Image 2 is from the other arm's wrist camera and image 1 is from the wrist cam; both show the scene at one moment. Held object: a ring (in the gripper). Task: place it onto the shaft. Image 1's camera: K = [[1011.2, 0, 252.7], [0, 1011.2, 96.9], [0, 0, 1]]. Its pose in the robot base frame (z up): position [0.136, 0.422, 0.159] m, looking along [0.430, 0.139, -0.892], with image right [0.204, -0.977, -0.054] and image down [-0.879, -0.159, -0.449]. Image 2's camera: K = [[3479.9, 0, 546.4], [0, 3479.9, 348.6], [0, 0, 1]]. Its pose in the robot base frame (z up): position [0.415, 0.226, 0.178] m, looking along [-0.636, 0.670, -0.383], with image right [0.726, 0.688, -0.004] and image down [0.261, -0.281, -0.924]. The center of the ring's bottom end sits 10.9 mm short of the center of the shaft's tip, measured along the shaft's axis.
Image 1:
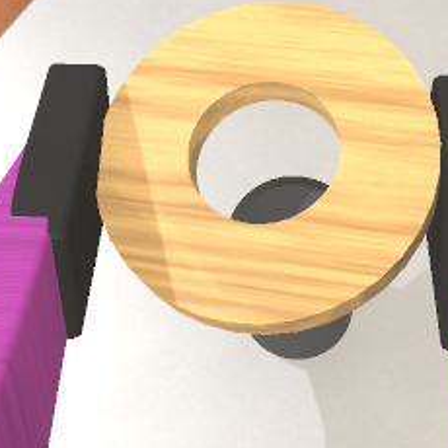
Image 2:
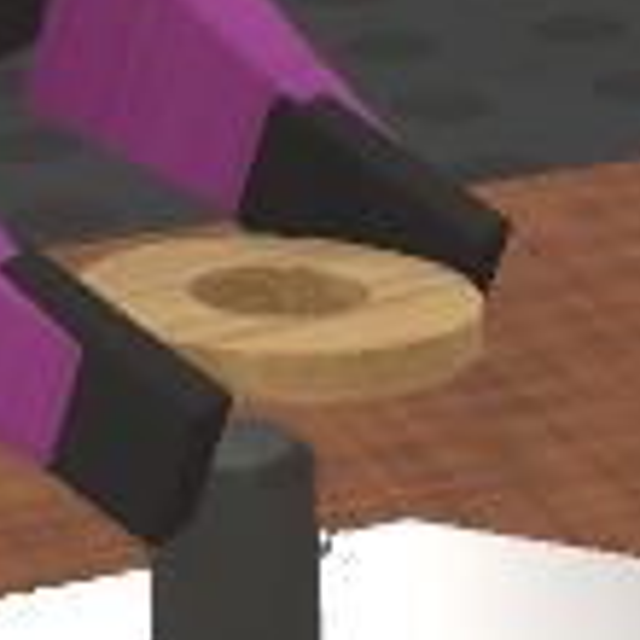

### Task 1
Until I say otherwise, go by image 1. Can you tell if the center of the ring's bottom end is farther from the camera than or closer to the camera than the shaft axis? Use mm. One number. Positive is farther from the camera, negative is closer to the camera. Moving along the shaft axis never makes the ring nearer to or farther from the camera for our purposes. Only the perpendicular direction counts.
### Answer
4.6

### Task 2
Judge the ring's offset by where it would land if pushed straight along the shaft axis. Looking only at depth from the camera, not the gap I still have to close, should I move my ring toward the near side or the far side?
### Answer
Toward the near side.

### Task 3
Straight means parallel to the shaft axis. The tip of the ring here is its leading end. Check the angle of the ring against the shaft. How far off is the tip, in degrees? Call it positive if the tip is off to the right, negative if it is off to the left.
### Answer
+6°

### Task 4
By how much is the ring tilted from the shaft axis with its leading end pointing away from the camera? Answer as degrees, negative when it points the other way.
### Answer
0
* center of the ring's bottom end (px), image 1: (269, 167)
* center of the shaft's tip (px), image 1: (293, 233)
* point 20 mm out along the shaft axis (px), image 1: (289, 172)
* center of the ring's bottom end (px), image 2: (276, 340)
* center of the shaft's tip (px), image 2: (228, 441)
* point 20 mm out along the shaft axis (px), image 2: (220, 252)
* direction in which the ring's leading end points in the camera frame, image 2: [-0.06, 0.95, 0.30]
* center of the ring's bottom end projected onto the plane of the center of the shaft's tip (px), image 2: (280, 442)
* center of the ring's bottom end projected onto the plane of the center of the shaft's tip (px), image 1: (273, 200)
